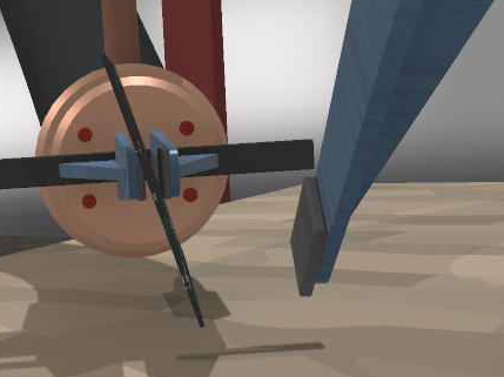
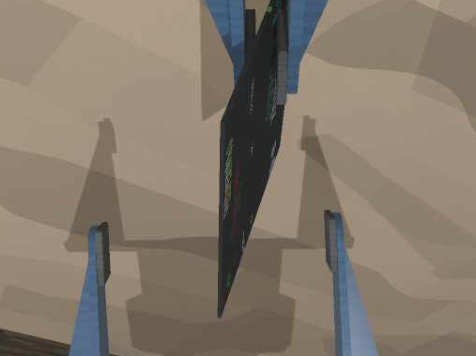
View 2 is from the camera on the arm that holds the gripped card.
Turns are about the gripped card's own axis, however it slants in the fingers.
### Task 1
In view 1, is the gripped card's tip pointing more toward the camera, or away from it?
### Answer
toward

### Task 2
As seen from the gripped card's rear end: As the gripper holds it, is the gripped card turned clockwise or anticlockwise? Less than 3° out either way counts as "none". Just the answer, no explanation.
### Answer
clockwise

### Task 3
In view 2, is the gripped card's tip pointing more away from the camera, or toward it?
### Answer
away

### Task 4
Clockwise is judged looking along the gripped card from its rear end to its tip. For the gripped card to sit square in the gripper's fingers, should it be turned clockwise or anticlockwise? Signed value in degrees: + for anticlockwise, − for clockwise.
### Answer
17

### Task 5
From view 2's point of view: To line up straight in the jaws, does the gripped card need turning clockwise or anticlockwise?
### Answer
anticlockwise
